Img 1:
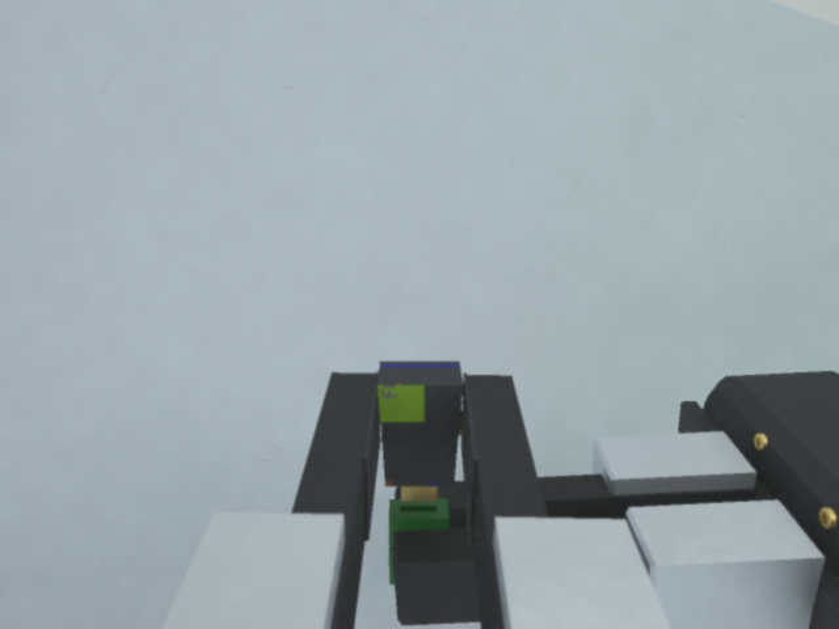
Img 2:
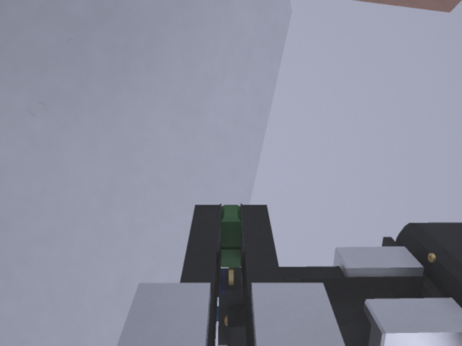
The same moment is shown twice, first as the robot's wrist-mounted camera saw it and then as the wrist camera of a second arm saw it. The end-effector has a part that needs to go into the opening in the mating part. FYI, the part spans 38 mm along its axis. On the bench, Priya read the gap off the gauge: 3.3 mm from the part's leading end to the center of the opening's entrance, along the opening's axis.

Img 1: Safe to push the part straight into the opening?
Yes. It's lined up and straight, so slide it straight in.
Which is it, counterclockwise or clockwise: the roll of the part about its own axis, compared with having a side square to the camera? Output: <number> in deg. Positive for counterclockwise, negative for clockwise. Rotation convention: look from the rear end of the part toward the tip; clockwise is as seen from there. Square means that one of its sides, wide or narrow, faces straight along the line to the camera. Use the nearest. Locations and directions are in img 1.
1
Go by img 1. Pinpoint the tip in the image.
(419, 499)
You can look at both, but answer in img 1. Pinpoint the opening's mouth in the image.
(418, 508)
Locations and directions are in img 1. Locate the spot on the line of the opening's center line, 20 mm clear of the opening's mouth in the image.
(419, 446)
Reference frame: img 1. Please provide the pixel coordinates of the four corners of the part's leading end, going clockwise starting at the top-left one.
(402, 496), (435, 496), (436, 501), (402, 501)
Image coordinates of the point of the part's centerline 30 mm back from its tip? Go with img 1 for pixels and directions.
(419, 402)
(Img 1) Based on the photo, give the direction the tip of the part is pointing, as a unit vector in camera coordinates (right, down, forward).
[-0.01, 0.93, 0.38]
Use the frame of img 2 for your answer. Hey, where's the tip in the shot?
(231, 263)
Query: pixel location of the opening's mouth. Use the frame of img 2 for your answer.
(230, 257)
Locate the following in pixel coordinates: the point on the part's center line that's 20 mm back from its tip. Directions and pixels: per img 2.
(231, 299)
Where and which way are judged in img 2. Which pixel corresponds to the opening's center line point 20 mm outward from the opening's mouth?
(230, 293)
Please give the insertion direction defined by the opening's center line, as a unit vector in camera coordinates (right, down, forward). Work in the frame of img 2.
[0.00, -0.95, -0.32]
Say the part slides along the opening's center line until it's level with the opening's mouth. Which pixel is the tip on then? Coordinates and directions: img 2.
(231, 257)
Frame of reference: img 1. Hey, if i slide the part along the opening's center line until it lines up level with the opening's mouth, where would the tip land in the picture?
(418, 509)
